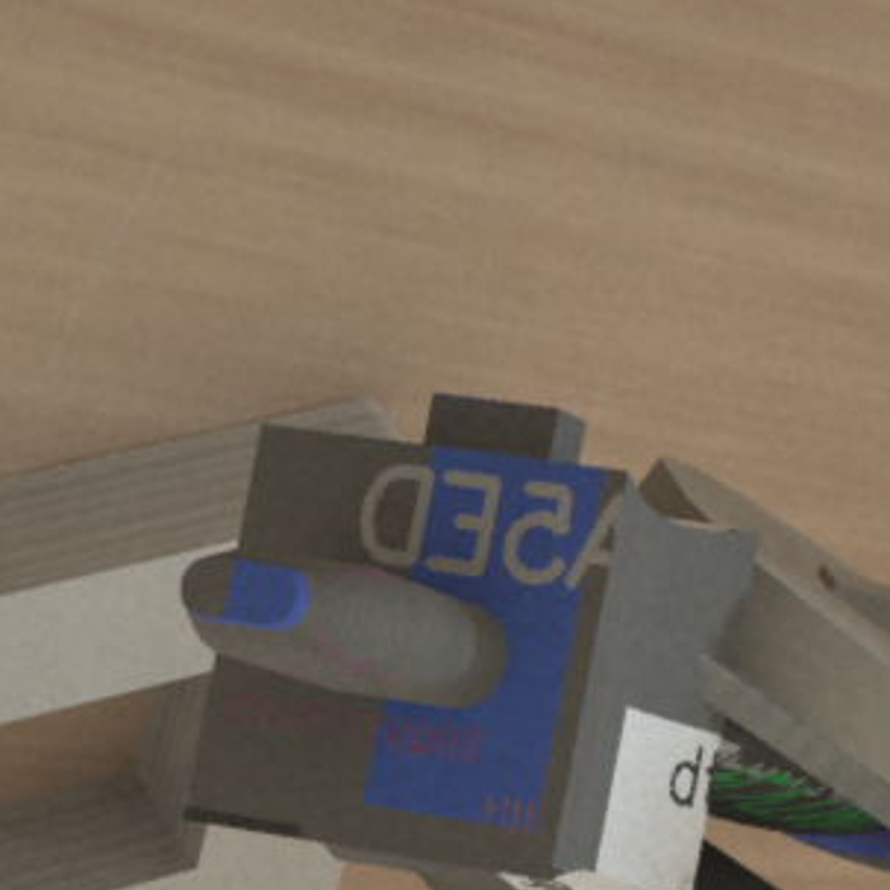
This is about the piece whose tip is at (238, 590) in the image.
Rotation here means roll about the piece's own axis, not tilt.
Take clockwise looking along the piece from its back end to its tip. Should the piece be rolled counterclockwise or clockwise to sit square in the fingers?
Counterclockwise

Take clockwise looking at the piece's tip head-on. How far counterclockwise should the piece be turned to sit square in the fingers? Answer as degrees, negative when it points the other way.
-29
